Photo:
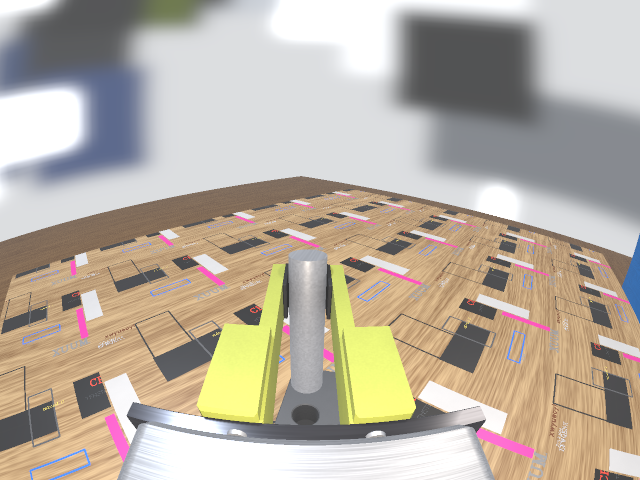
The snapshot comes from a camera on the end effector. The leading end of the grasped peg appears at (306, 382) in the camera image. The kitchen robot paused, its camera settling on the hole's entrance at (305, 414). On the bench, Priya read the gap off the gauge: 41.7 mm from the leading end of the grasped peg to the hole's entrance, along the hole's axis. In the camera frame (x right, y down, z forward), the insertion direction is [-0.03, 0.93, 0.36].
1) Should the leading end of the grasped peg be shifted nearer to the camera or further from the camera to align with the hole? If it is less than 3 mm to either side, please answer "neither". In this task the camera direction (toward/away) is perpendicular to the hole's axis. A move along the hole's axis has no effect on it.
further
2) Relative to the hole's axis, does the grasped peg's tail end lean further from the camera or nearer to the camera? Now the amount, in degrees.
further, 6 degrees
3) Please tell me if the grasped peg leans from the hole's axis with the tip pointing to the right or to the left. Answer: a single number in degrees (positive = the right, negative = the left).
0
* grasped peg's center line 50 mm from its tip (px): (307, 313)
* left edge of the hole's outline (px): (291, 414)
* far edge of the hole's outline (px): (305, 404)
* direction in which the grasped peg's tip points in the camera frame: [-0.03, 0.97, 0.25]
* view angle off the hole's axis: 34 degrees
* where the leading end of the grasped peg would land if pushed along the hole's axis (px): (306, 419)
